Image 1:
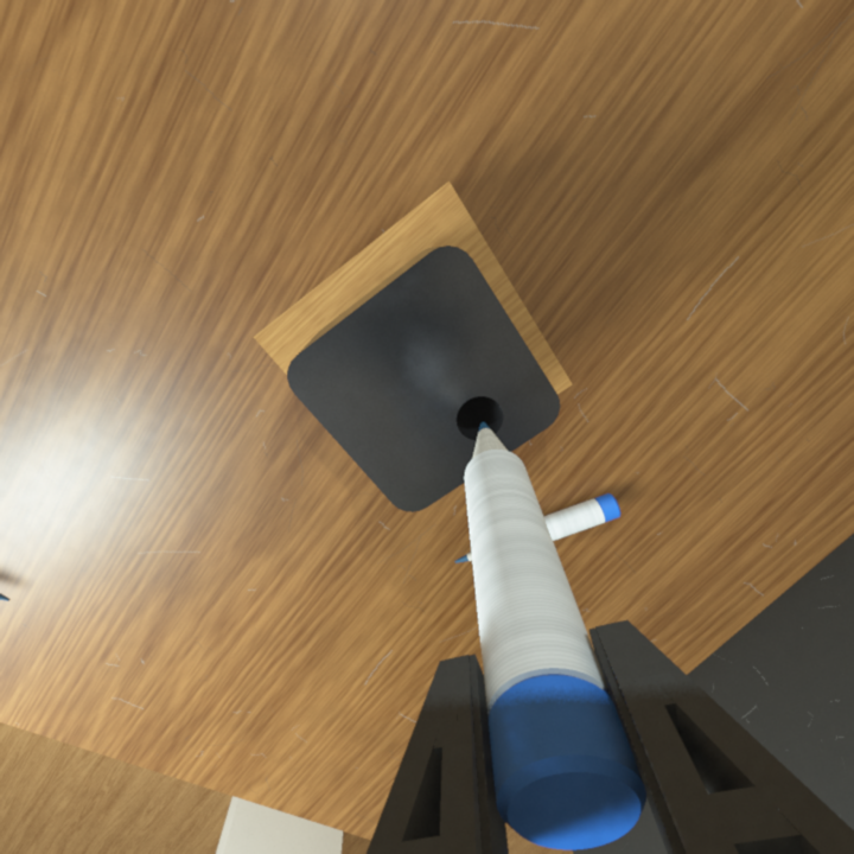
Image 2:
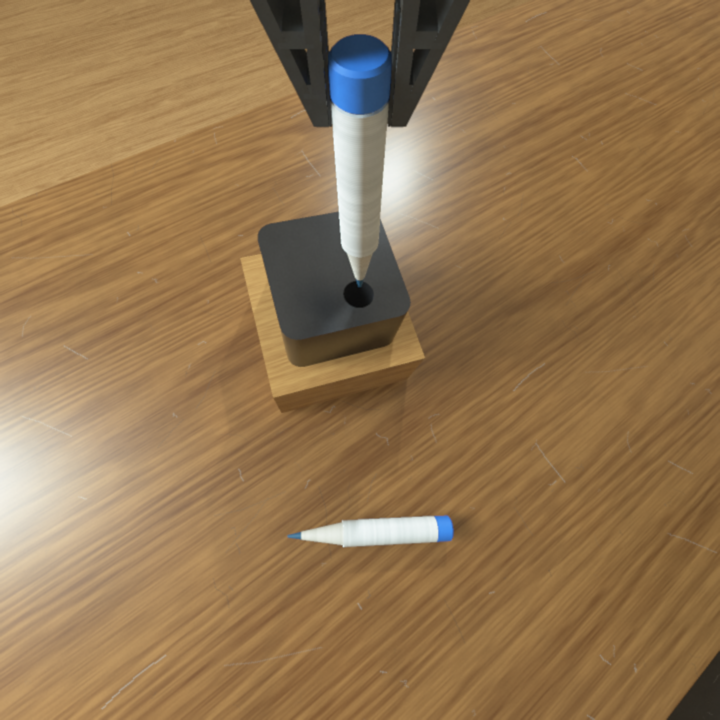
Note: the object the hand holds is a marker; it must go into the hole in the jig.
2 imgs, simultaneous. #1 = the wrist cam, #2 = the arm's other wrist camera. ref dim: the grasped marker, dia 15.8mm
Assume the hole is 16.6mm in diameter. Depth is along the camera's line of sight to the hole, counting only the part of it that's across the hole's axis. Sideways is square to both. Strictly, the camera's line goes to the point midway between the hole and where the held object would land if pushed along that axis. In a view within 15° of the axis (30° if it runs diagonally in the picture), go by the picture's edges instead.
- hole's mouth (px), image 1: (479, 418)
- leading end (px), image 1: (483, 424)
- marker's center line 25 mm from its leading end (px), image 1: (491, 458)
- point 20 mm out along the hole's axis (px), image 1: (491, 441)
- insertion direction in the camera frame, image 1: [-0.07, -0.37, 0.93]
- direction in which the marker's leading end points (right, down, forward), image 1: [0.03, -0.38, 0.92]
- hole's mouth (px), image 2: (358, 294)
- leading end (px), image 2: (360, 285)
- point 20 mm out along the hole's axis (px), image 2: (362, 274)
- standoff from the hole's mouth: 7.6 mm
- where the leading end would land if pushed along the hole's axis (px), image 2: (358, 292)
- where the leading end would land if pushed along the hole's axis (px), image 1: (478, 416)
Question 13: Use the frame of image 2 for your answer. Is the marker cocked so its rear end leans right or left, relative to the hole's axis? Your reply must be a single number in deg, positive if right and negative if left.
-6.0
